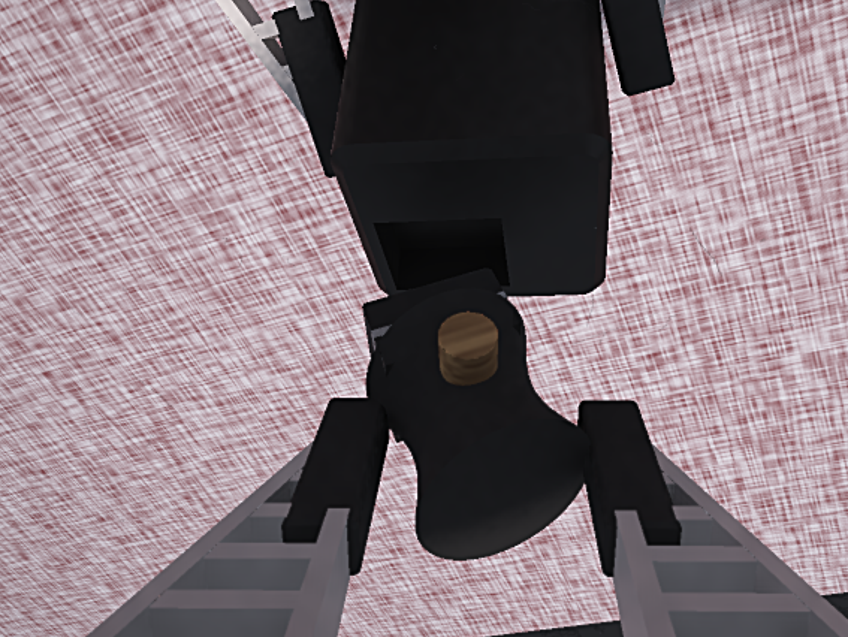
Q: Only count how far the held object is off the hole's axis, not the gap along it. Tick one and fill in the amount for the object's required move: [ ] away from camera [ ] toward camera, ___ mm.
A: Away from camera, 1.3 mm

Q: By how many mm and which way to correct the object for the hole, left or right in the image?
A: 1.8 mm right

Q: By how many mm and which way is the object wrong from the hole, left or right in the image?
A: 1.8 mm left

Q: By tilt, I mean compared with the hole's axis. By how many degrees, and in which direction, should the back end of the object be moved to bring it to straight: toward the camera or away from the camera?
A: 12°, away from the camera

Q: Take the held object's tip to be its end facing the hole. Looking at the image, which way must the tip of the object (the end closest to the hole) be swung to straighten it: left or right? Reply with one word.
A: right

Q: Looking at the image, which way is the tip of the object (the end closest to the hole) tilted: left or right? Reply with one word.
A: left

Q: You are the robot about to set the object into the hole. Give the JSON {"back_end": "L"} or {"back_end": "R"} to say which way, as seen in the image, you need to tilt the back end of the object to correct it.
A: {"back_end": "L"}

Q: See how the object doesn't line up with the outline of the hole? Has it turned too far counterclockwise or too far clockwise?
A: clockwise

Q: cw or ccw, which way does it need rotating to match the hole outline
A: ccw
